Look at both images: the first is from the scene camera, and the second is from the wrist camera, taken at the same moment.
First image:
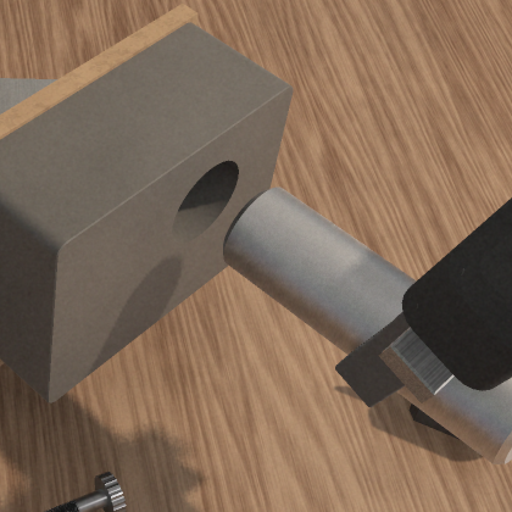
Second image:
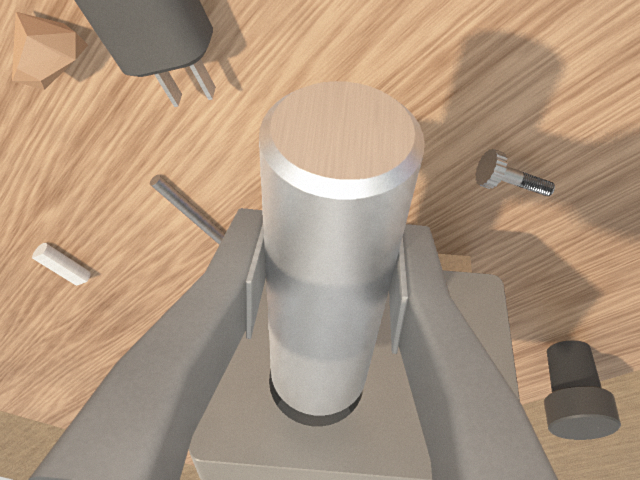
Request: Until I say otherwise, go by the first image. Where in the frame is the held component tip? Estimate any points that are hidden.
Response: [249, 222]

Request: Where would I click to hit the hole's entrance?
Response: [205, 202]

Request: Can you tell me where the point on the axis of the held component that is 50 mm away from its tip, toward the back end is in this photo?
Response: [385, 320]

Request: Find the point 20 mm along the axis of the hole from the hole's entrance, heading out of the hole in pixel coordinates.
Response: [255, 238]

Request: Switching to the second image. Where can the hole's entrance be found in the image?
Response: [316, 379]

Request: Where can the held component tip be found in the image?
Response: [318, 371]

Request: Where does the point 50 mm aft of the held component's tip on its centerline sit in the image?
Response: [327, 279]

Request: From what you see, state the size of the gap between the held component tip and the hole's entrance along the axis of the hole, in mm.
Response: 17.1 mm

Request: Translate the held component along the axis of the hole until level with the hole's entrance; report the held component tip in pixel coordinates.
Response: [316, 394]

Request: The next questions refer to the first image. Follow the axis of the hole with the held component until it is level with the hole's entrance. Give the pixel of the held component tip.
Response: [207, 192]

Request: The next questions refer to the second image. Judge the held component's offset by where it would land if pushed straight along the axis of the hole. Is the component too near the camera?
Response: Yes

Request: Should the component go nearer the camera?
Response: No
